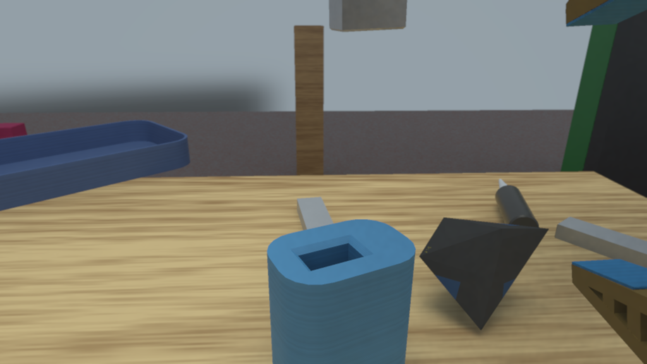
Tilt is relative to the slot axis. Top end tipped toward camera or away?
toward

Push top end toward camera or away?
away

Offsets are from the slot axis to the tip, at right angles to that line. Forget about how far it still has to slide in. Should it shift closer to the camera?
Yes

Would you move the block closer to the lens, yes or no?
Yes

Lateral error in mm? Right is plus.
9.0 mm
